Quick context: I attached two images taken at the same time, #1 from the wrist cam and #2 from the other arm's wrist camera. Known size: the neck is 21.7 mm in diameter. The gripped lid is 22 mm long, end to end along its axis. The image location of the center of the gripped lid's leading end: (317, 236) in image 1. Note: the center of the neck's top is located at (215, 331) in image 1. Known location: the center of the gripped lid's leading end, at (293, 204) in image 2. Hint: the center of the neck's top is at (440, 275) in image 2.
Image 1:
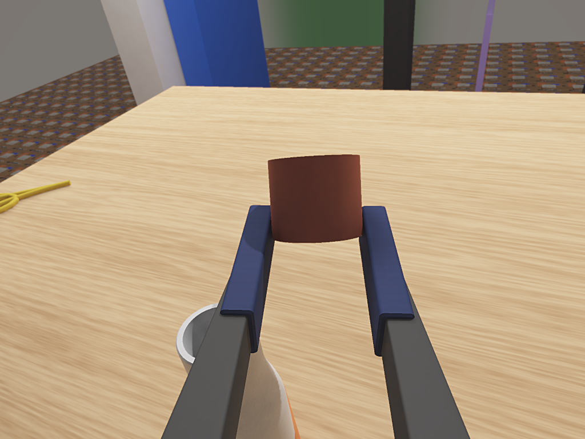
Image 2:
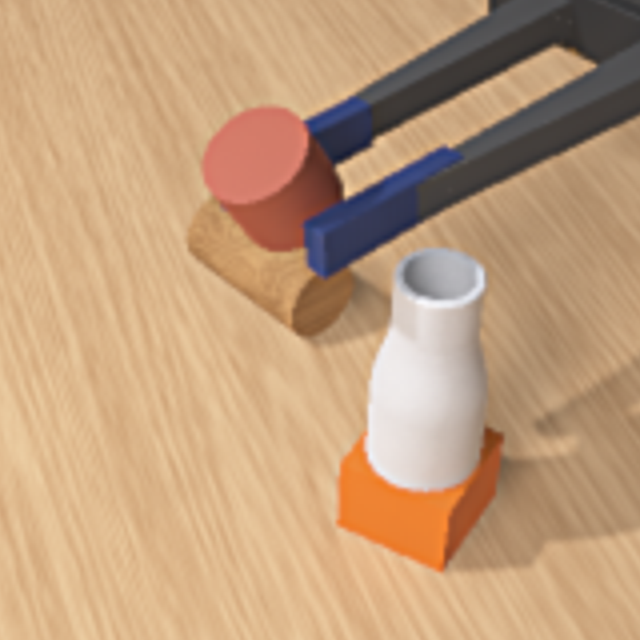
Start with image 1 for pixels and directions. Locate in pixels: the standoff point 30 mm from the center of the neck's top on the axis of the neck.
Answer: (185, 245)
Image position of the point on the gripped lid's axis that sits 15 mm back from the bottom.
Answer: (314, 183)
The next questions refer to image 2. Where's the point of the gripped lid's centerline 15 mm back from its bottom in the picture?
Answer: (266, 170)
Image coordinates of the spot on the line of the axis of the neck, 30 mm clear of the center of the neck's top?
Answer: (450, 171)
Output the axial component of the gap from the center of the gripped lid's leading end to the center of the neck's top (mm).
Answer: 13.7
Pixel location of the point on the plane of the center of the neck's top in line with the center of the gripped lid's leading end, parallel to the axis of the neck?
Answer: (292, 251)
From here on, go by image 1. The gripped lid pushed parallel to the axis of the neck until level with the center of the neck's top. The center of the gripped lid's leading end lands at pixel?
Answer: (321, 271)
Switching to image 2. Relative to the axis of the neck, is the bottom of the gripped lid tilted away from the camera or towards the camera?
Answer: Away
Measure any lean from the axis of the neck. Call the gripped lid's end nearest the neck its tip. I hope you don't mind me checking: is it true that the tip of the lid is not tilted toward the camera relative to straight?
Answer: Yes
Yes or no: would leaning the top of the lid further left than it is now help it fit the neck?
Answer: no
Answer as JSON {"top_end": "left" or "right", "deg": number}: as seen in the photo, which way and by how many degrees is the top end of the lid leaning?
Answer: {"top_end": "left", "deg": 22}
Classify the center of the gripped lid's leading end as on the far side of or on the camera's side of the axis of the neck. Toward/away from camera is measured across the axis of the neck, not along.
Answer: Far side
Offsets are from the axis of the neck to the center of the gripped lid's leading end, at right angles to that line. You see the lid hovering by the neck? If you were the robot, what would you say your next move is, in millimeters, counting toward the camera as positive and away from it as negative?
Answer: +6.2 mm
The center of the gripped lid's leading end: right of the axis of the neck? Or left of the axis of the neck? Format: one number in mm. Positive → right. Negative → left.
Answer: -35.0
